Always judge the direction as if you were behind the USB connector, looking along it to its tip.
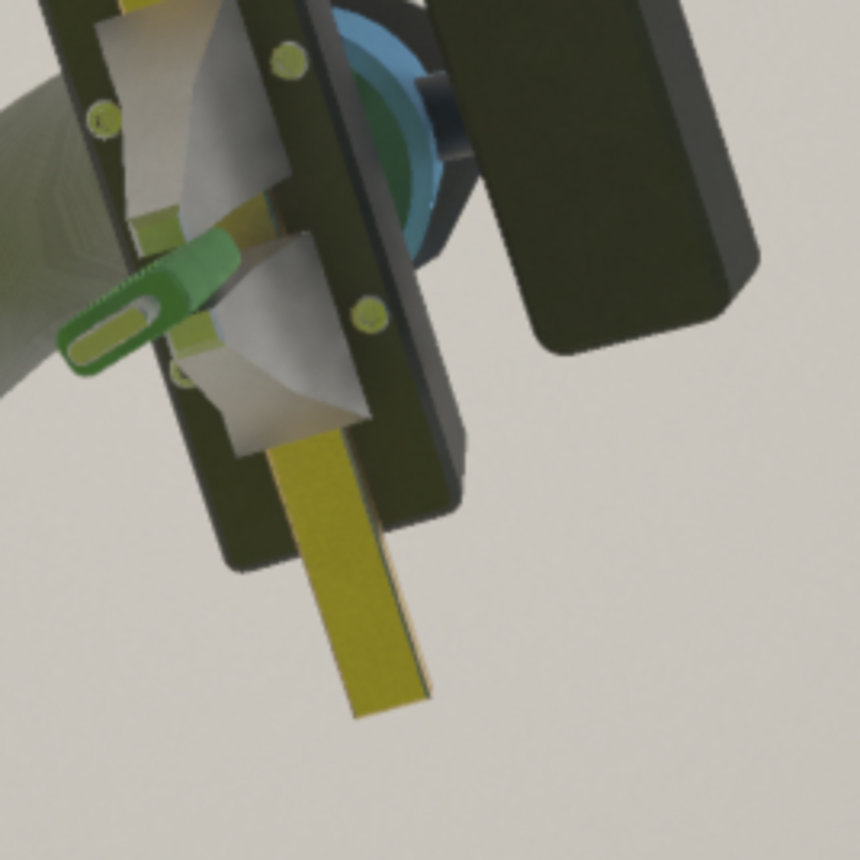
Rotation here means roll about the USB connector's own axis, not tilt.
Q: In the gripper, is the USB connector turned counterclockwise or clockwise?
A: clockwise

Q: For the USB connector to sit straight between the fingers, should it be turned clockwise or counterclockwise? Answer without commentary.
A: counterclockwise
